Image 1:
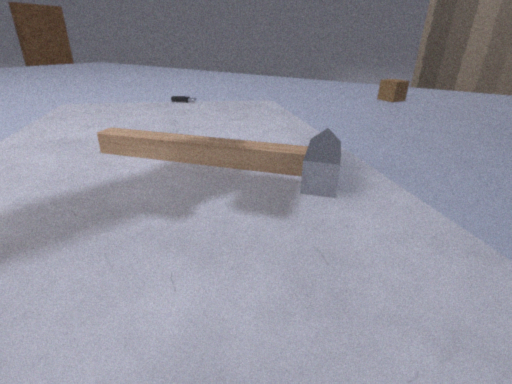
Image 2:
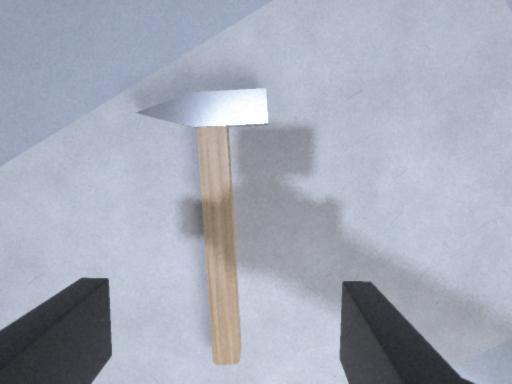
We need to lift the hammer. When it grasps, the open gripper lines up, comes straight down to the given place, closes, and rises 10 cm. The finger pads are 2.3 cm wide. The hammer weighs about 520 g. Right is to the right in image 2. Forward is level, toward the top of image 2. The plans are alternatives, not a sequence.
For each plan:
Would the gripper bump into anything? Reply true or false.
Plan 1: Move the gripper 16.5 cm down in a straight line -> false
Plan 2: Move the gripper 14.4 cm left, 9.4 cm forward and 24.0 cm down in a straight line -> true
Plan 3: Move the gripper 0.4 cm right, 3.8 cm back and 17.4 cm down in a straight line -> false
